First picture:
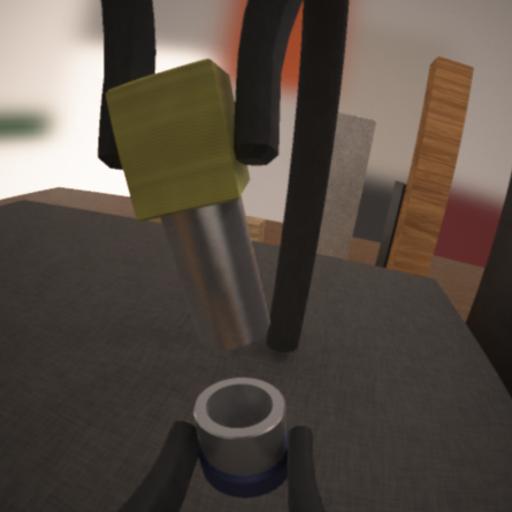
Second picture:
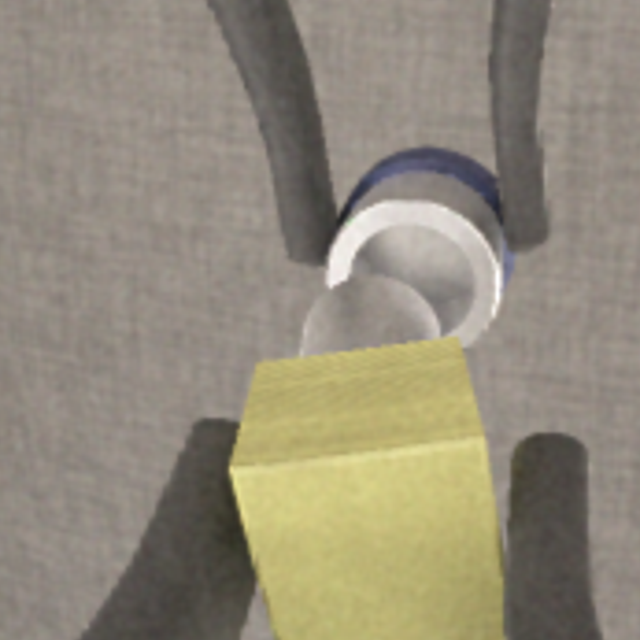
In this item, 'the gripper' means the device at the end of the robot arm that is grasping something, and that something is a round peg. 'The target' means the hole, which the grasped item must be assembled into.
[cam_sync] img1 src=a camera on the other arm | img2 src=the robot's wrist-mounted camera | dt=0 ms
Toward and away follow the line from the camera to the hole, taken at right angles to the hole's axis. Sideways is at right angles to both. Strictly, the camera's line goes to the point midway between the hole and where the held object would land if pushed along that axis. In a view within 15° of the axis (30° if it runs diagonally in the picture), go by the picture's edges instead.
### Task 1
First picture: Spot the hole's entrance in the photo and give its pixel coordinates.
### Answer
(239, 404)
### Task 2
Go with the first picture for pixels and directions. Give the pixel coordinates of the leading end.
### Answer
(234, 327)
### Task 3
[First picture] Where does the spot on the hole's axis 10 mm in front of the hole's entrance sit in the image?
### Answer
(235, 372)
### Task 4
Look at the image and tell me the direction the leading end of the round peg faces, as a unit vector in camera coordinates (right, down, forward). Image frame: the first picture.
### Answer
[0.17, 0.89, 0.42]
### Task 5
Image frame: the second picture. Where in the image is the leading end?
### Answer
(372, 340)
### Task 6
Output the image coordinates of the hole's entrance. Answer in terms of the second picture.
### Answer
(411, 284)
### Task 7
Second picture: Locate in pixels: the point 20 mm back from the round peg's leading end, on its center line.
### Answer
(373, 408)
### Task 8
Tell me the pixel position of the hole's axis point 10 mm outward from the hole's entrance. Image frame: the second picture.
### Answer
(401, 312)
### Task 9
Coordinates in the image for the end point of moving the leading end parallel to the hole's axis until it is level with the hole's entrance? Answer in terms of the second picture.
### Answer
(400, 269)
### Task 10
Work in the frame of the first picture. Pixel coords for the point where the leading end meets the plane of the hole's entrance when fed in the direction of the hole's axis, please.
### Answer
(242, 410)
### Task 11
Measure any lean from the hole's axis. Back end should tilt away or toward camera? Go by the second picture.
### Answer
away
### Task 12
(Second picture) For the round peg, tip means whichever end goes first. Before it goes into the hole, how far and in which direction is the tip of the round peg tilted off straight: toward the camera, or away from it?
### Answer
8° away from the camera
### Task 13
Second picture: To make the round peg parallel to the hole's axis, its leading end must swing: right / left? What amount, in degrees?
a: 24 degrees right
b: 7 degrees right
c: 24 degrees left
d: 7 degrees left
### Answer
b
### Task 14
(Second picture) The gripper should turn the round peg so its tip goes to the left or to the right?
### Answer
So the tip goes to the right.
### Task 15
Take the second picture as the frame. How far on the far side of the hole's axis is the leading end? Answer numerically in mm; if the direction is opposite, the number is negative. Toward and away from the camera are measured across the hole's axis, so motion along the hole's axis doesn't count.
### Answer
-1.4
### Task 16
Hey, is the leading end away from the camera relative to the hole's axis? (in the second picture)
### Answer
no
